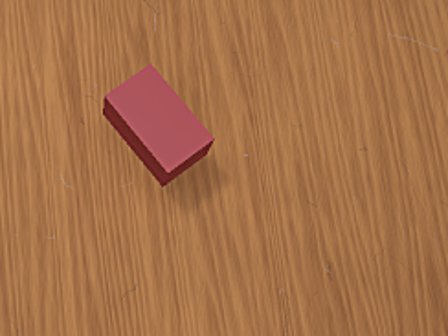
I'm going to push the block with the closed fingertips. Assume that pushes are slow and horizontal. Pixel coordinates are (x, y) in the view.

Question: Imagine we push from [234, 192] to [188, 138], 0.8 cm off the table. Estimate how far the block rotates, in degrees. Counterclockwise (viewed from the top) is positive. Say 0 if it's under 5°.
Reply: 13
